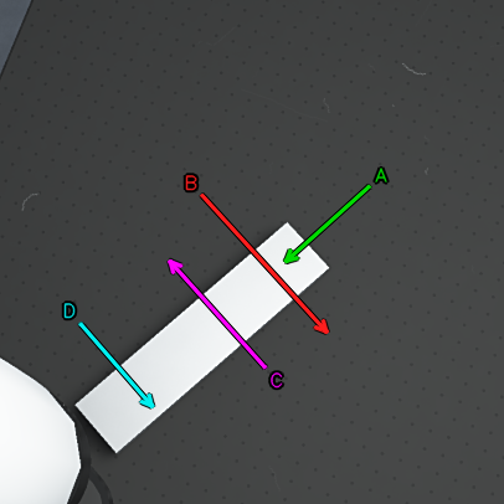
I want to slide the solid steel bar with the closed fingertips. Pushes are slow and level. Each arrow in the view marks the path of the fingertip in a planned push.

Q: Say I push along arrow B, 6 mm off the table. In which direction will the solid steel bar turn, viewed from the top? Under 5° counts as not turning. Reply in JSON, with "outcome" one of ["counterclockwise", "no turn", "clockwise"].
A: {"outcome": "clockwise"}
